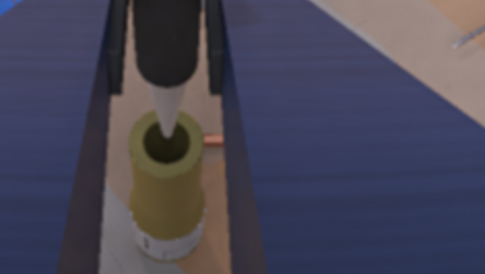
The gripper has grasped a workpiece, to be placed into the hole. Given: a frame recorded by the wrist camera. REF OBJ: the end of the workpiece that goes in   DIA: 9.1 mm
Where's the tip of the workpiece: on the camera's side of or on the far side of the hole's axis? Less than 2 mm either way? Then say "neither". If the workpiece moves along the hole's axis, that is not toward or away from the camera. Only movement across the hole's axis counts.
neither
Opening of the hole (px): [166, 142]
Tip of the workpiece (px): [167, 133]
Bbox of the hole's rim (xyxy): [142, 119, 190, 164]
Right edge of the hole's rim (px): [190, 141]
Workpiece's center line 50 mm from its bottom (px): [166, 36]
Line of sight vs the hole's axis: 19 deg
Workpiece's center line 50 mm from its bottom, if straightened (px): [166, 36]
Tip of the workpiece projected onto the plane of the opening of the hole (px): [167, 148]
